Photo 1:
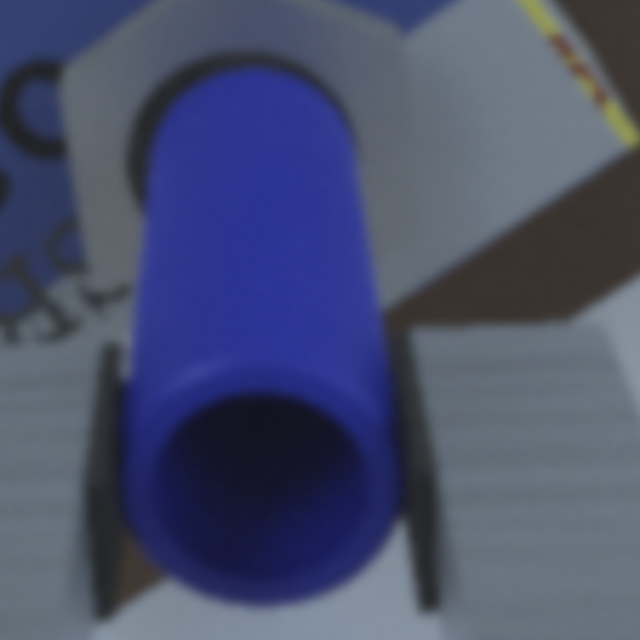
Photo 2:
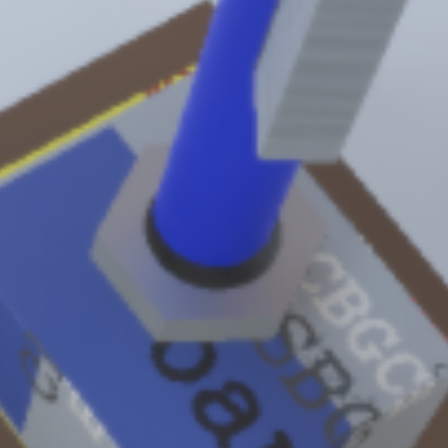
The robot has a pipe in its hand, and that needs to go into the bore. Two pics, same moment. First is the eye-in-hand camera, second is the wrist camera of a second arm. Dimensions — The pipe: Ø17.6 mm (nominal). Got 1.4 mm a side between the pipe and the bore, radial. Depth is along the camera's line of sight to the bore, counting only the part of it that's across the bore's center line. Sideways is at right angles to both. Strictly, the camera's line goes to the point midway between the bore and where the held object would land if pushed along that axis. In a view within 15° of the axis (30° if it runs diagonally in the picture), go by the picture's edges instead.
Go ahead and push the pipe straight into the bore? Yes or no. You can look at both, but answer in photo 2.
Yes. It's lined up and straight, so guide it straight in.
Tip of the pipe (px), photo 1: (252, 166)
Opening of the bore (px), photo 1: (241, 161)
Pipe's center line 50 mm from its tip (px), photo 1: (259, 439)
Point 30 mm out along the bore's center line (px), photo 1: (242, 300)
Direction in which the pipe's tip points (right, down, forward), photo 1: [0.08, -0.36, 0.93]
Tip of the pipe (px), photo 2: (213, 213)
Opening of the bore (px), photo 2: (213, 229)
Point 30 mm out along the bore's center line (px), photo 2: (260, 101)
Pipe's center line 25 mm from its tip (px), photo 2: (253, 106)
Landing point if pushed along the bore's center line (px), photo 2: (210, 223)
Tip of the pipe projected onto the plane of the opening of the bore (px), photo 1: (252, 156)

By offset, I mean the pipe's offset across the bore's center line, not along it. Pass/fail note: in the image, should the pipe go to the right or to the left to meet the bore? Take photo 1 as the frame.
To the left

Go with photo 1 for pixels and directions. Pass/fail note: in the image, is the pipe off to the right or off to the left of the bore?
Off to the right
